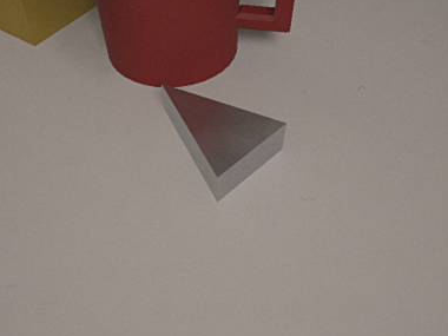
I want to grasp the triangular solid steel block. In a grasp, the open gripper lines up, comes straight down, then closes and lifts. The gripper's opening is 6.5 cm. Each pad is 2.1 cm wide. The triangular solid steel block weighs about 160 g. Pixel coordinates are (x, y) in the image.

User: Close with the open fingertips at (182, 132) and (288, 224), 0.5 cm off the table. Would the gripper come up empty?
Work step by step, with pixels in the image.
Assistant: Way in: a finger hits the triangular solid steel block at (199, 103).
Answer: Yes
